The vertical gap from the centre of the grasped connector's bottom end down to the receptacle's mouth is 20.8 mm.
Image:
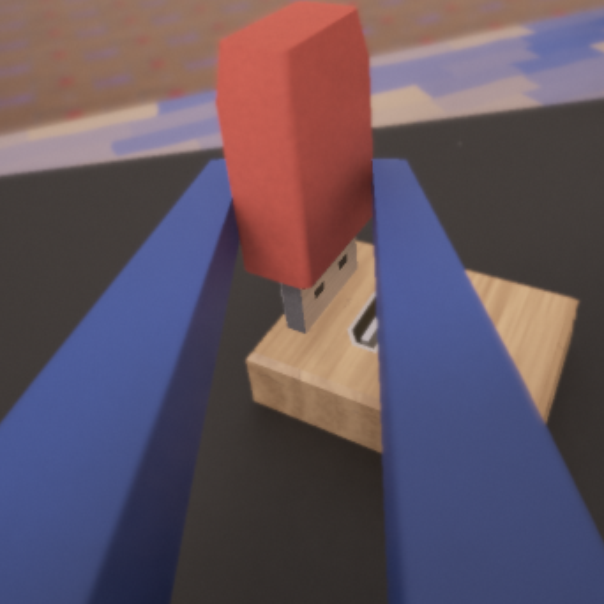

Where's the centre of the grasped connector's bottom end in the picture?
(318, 296)
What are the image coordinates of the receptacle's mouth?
(378, 315)
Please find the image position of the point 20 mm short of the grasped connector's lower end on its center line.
(306, 165)
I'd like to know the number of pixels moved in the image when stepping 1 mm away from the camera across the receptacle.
4.0
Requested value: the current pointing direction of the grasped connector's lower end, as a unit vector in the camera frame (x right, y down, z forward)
[0.05, 0.83, 0.55]
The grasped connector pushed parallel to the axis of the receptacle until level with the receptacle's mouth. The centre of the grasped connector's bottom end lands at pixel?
(328, 399)
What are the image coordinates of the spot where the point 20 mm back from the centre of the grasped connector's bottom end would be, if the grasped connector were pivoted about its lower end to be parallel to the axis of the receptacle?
(306, 165)
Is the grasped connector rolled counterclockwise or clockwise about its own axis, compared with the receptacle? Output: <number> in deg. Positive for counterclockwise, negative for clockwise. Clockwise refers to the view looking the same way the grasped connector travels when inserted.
-1
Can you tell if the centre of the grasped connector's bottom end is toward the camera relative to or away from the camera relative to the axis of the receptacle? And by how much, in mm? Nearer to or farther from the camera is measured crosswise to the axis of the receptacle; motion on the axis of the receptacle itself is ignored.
18 mm toward
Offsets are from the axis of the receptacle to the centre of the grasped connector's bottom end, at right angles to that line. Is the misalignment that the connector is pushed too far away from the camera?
No
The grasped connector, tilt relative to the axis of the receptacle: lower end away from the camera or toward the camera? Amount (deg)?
0°
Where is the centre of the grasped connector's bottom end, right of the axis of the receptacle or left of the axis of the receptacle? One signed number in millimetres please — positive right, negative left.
-9
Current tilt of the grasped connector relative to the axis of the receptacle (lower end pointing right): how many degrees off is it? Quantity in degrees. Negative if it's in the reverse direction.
0
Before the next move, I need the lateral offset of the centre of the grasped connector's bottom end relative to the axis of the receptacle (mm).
20
